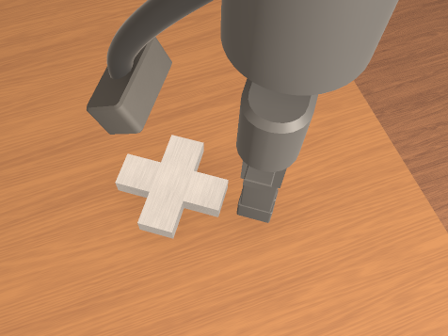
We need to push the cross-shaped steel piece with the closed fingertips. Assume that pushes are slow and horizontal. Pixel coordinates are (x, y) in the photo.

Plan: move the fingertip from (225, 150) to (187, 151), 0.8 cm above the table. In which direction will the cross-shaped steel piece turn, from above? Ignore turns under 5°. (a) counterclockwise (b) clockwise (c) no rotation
a
